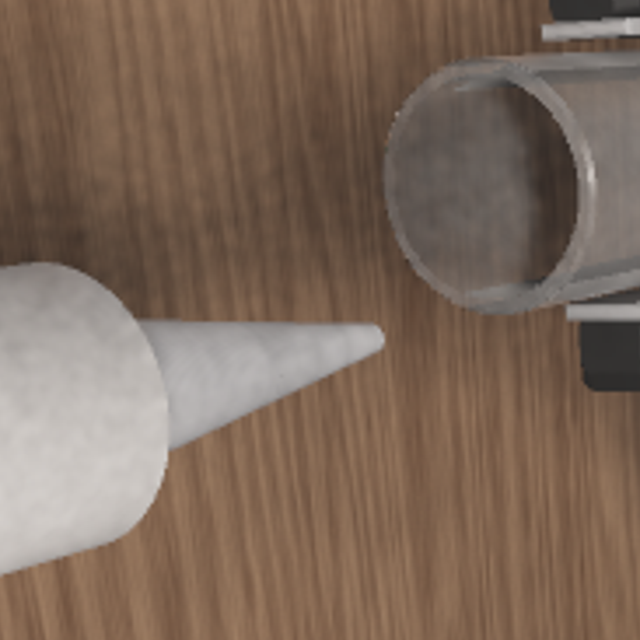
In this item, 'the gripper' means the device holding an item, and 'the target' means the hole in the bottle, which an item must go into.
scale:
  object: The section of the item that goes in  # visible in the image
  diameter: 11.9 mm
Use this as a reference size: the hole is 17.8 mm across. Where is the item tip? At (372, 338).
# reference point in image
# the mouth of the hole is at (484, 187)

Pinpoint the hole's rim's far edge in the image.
(395, 205)

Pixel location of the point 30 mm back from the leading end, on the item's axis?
(98, 398)

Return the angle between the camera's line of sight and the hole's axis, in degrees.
36°

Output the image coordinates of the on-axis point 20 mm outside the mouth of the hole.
(316, 210)

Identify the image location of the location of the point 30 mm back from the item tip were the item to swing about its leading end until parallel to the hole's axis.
(98, 398)

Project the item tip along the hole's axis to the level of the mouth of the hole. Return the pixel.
(373, 337)

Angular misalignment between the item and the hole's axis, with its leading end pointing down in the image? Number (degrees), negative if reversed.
0

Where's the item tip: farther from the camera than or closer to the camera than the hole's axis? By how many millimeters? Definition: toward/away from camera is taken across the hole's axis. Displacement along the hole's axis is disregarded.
farther, 14 mm

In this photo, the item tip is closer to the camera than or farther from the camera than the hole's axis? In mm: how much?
farther, 14 mm

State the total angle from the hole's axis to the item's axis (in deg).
0°
